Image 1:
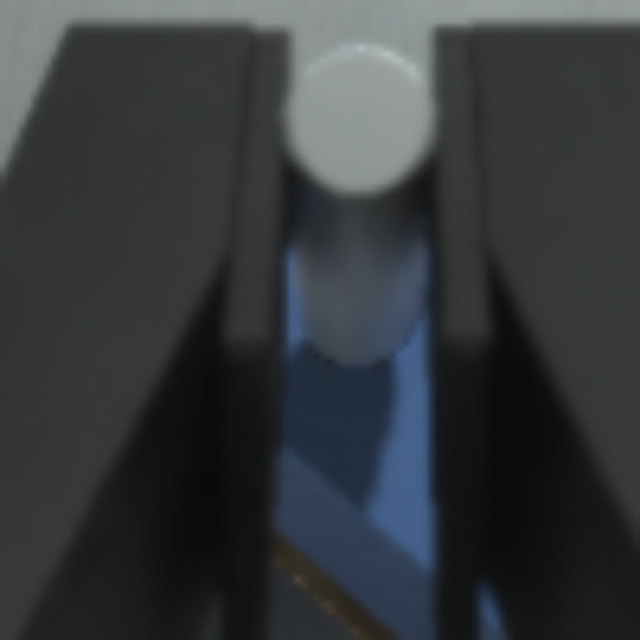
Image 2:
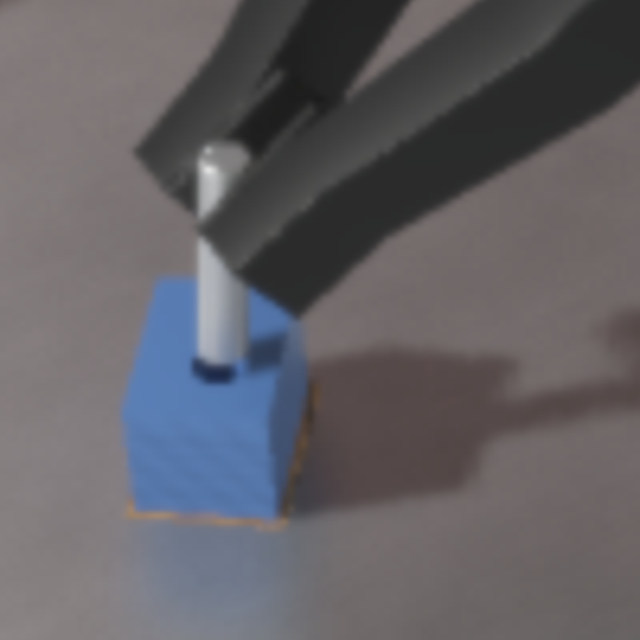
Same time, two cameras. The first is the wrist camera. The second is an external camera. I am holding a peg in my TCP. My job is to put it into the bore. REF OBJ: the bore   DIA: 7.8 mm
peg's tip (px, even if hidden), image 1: (358, 300)
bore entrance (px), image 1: (358, 300)
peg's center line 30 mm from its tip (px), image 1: (359, 161)
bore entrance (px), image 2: (218, 364)
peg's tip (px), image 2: (222, 349)
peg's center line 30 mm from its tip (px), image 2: (225, 194)
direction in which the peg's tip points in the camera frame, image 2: [-0.02, 0.82, 0.57]
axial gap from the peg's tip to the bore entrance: 2.7 mm
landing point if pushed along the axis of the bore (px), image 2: (224, 362)
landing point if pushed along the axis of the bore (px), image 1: (357, 316)
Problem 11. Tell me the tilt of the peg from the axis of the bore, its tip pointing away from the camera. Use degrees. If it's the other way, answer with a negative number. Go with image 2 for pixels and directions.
-2.3
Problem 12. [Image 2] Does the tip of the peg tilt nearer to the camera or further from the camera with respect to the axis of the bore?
nearer
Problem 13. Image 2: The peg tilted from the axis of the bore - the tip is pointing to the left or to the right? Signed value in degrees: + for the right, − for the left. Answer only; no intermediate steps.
-5.5
